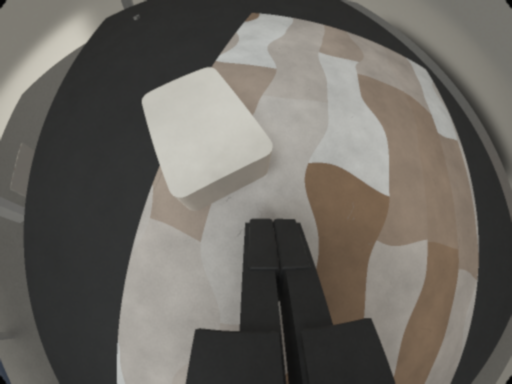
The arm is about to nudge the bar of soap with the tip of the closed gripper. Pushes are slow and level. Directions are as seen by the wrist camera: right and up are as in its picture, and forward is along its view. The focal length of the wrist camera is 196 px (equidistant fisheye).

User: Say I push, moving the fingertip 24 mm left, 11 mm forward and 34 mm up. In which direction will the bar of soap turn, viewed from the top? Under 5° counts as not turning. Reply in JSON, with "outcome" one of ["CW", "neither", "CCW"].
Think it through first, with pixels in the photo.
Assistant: The push goes from (271, 236) to (224, 169).
In the photo, it goes mostly up.
The center of mass is at (199, 128).
The push's line passes through the center of mass.
Pushing up, through the center of mass, slides it with almost no turn.
Answer: {"outcome": "neither"}
